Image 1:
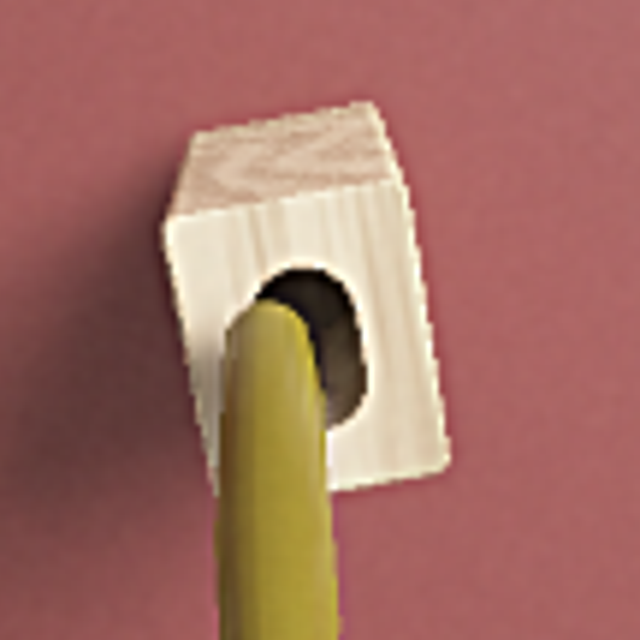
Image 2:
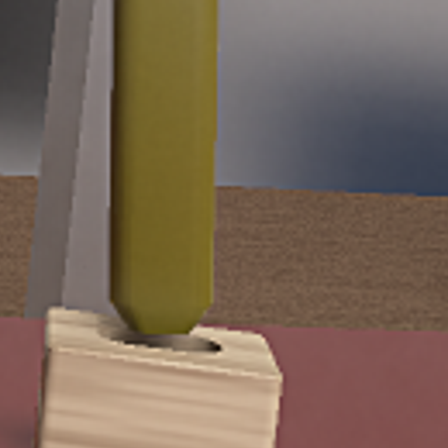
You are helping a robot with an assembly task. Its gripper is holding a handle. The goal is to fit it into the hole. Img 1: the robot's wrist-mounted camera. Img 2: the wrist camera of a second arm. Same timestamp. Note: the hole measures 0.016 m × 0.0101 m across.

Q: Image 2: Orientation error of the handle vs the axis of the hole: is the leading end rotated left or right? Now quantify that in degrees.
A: right, 5 deg

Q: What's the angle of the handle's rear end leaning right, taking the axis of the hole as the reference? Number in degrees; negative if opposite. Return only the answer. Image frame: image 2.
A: -5

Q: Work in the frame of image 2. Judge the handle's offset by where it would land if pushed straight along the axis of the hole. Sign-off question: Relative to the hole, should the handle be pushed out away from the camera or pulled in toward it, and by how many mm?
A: In toward the camera, 3.3 mm

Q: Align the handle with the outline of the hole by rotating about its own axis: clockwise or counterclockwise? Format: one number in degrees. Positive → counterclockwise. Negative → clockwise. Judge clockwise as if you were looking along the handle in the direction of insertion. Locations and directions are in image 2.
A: -3
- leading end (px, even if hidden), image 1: (273, 355)
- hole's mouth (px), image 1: (308, 350)
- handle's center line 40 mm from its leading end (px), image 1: (277, 558)
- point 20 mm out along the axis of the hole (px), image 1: (313, 417)
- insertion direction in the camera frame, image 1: [-0.03, -0.32, 0.95]
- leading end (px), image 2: (159, 330)
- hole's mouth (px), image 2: (158, 339)
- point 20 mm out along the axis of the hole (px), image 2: (176, 189)
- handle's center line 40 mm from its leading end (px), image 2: (164, 28)
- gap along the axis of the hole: 0.5 mm
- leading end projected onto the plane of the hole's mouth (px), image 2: (159, 334)
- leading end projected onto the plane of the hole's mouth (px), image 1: (273, 354)
